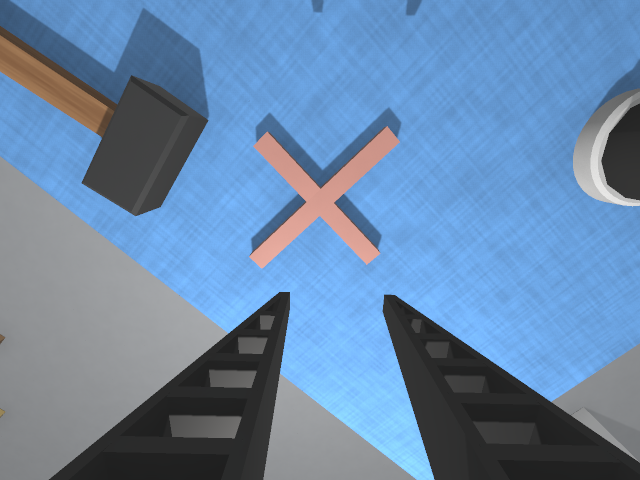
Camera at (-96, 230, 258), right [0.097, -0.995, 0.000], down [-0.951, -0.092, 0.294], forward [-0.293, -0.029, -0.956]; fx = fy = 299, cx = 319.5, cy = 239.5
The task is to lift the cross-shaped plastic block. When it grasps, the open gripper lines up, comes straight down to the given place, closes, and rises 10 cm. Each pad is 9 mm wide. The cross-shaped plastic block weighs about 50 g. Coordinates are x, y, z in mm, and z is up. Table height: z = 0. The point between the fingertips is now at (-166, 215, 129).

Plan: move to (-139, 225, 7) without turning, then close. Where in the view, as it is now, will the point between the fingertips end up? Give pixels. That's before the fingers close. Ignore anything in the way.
(321, 202)

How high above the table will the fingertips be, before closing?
7 mm

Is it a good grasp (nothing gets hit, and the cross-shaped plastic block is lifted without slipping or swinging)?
Yes.
